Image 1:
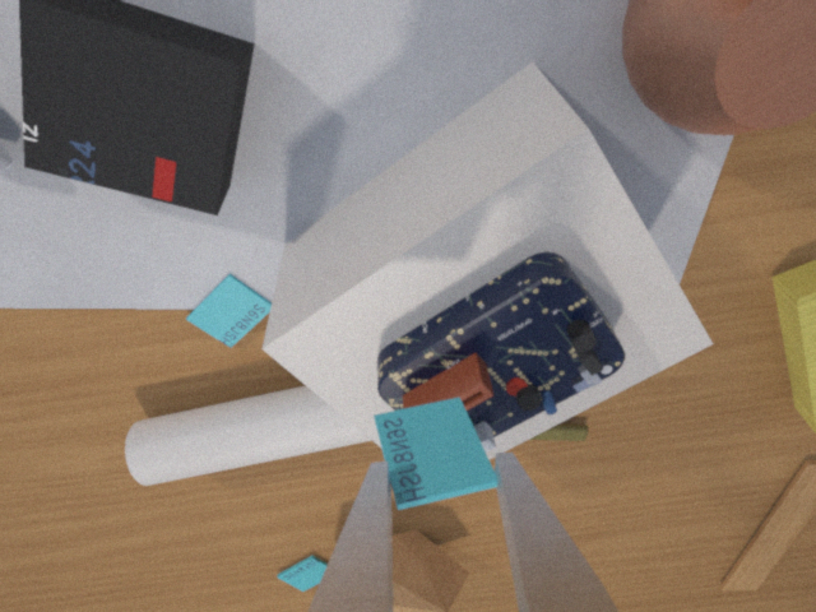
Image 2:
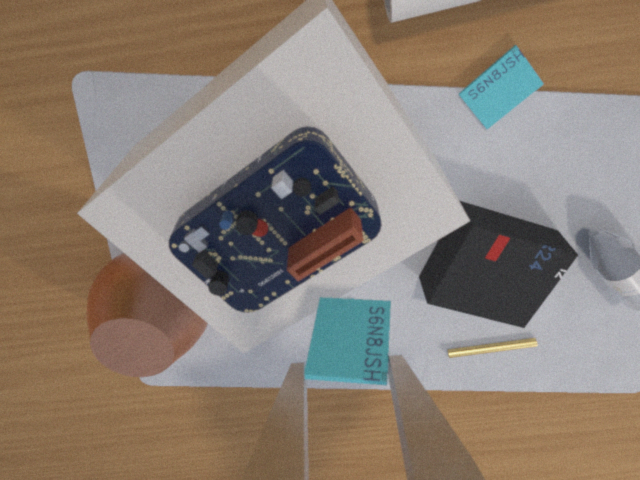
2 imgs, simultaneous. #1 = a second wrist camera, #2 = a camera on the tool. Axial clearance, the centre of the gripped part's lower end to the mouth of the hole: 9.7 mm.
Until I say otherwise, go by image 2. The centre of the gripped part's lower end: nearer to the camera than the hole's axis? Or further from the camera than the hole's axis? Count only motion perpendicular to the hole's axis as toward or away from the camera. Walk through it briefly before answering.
Image 2: leading end at (355,300), hole at (324,255)
Image 1: leading end at (417,408), hole at (448,412)
Let g be the gap along the axis, d the offset away from image 2's camera, and s the offset to the right in image 2
s ≈ 9.0 mm
In image 2 it looks 15.5 mm out along the axis: 0.57 g + 0.82 d - 0.04 s = 15.5
In image 1 it looks -2.2 mm out along the axis: 0.72 g - 0.69 d - 0.04 s = -2.2
Solving: g = 9.6 mm, d = 12.7 mm
=> Further
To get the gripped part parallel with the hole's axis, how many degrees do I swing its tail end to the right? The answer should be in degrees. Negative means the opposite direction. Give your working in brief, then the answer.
Leading end at (355,300)
30 mm back along its center line: (345,374)
If it were straight, that would be at (362,368)
The difference has a component of 17.6 px to the left
At about 3.48 px/mm, that's 17.6 / 3.48 = 5.1 mm
Its tail end leans asin(5.1 / 30) = 10° that way, so its leading end points to the right
=> 10
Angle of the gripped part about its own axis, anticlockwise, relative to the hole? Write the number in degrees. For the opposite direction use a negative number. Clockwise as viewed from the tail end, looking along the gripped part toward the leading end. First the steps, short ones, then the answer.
Across its leading end, its midline runs from (320,298) to (390,302)
Matched to the hole, that would run from (326,312) to (385,288)
So it's rolled about 33° clockwise
=> -33
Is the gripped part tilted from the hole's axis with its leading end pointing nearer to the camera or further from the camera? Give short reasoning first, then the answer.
Leading end at (355,300)
30 mm back along its center line: (345,374)
If it were straight, that would be at (362,368)
The difference has a component of 6.7 px further from the camera
At about 2.41 px/mm, that's 6.7 / 2.41 = 2.8 mm
Its tail end leans asin(2.8 / 30) = 5° that way, so its leading end points nearer to the camera
=> Nearer
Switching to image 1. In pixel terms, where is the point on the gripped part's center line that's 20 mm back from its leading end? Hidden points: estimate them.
(435,459)
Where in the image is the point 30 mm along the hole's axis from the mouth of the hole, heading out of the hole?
(461,496)
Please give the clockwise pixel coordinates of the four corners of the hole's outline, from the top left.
(413,428), (480,390), (485,395), (418,432)
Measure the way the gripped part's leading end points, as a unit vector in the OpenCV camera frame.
[-0.22, -0.49, 0.85]
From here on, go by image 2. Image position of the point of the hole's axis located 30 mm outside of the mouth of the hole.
(327,314)
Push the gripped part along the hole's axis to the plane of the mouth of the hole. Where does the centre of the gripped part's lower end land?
(353,283)
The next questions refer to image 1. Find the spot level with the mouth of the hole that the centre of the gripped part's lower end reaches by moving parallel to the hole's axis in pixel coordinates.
(415,384)
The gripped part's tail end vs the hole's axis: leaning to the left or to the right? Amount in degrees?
10° right
